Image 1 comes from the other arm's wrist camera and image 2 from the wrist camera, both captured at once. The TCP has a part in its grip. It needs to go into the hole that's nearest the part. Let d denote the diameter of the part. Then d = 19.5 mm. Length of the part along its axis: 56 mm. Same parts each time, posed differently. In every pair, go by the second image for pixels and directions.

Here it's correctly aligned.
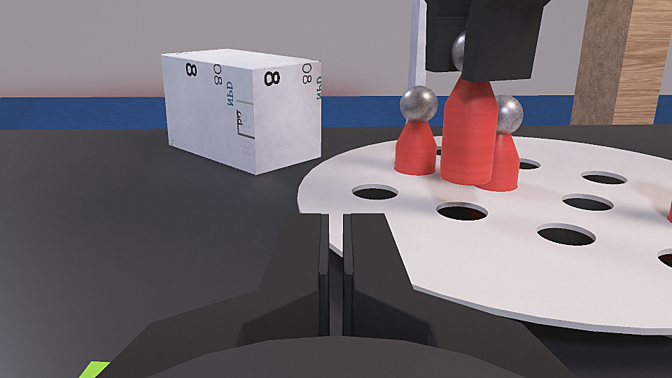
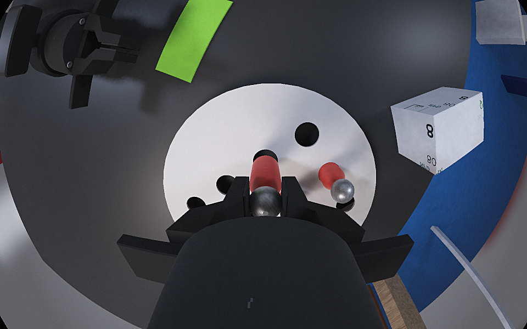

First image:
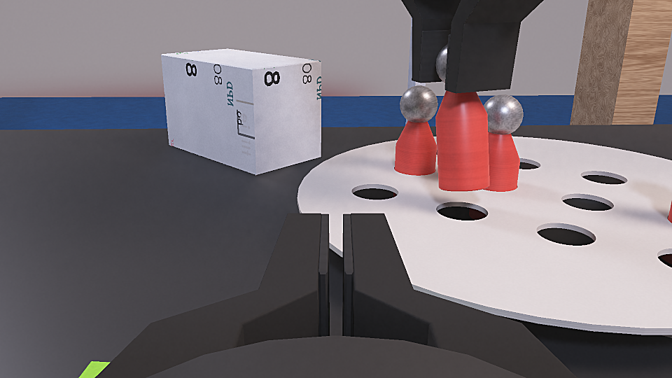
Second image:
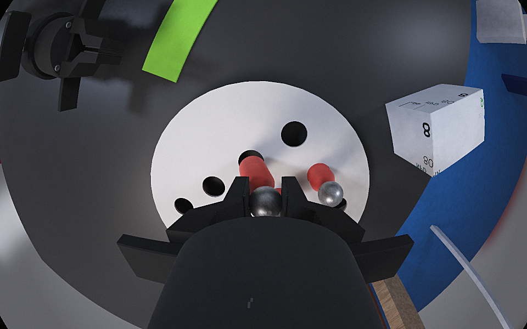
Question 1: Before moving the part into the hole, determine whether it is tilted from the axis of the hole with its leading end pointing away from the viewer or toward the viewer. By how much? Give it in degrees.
2.6° away
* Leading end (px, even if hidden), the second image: x=252, y=168
